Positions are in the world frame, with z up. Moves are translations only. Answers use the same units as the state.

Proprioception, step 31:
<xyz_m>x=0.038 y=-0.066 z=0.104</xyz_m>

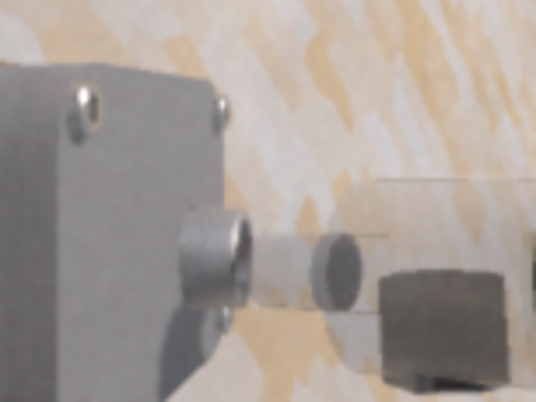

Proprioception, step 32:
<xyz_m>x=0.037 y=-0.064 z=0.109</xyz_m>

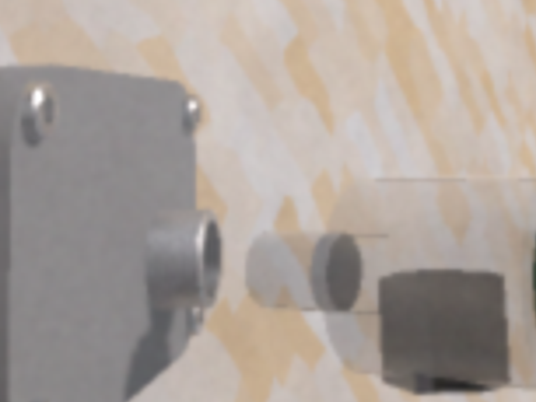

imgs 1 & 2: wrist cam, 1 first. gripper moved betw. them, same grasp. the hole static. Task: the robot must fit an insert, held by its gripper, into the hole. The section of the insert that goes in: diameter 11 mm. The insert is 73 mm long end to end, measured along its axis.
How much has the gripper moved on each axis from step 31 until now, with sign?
x=-0.001 y=0.002 z=0.005
